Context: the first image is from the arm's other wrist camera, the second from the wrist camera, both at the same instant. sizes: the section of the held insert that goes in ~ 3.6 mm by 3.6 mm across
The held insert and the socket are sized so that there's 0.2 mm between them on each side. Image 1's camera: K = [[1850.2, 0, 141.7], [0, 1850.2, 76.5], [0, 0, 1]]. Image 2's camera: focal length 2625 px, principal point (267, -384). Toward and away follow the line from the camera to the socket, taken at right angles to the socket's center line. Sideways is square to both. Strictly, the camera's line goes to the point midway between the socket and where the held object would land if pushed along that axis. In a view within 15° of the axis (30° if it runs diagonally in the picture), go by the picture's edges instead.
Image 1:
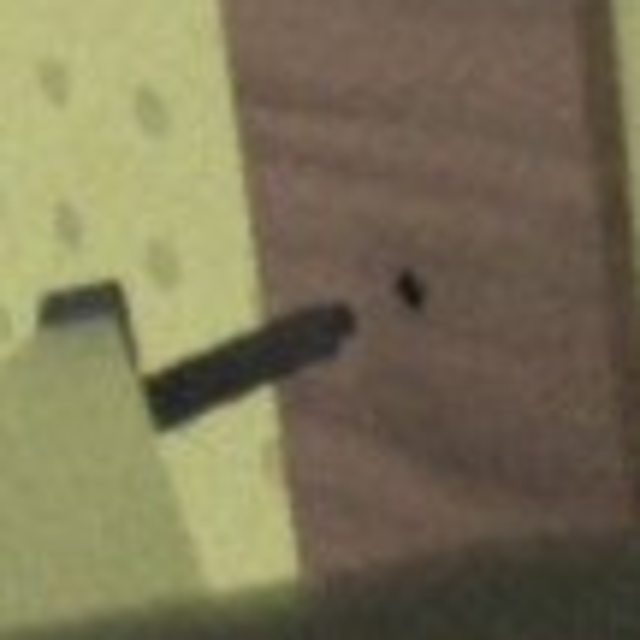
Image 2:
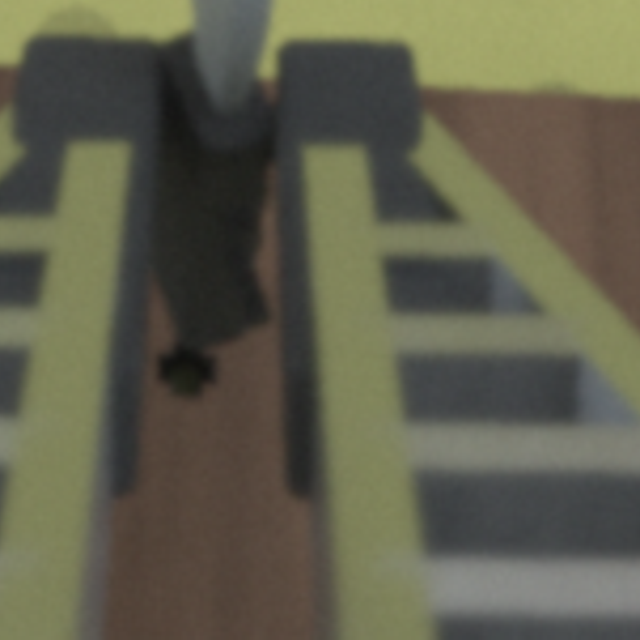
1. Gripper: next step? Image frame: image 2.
Roll the held insert 22° clockwise, as seen from its back end. Then slide it straight in.
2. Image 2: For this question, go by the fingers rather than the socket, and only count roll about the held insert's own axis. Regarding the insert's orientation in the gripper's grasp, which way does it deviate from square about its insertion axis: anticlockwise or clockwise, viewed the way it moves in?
Anticlockwise
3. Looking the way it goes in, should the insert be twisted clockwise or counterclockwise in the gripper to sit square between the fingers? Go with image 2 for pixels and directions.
It should be twisted clockwise in the gripper.
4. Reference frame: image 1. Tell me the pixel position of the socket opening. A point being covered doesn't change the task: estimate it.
(409, 290)
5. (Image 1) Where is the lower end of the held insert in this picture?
(349, 316)
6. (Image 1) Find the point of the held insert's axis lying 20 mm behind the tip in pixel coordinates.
(186, 389)
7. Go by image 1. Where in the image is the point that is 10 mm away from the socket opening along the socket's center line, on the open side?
(335, 322)
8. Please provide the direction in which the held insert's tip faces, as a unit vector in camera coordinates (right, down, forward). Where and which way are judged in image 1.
[0.80, -0.25, 0.55]
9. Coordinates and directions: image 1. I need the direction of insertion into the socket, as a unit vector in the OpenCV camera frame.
[0.79, -0.24, 0.57]
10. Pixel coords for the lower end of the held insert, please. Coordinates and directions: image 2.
(194, 321)
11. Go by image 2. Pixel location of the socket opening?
(187, 368)
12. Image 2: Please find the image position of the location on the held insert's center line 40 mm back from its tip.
(227, 13)
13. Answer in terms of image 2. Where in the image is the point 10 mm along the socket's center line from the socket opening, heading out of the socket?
(196, 308)
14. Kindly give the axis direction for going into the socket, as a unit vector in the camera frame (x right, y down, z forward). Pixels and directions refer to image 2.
[-0.09, 0.63, 0.77]
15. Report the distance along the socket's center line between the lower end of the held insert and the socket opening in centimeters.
0.82 cm
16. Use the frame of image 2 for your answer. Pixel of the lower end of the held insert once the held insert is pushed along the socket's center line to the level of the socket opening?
(186, 369)
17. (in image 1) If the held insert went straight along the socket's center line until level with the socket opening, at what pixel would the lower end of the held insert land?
(409, 290)
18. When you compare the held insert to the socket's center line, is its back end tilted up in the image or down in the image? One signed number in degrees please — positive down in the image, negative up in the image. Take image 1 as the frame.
0
